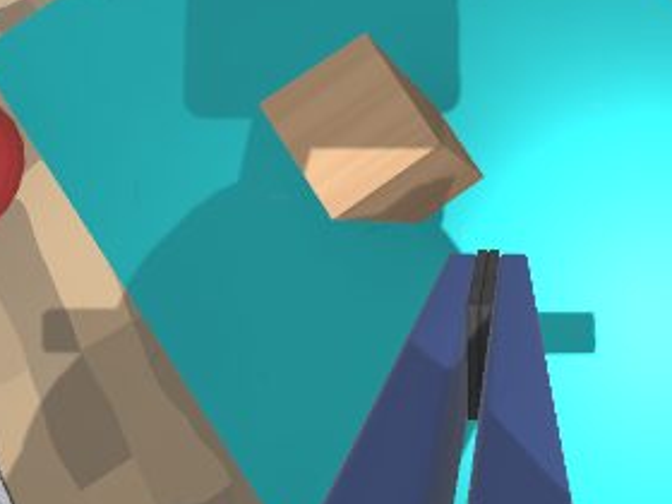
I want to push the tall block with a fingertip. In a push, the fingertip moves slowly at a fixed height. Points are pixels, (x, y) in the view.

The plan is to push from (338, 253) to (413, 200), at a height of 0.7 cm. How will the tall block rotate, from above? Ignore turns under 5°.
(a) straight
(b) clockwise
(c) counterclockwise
c
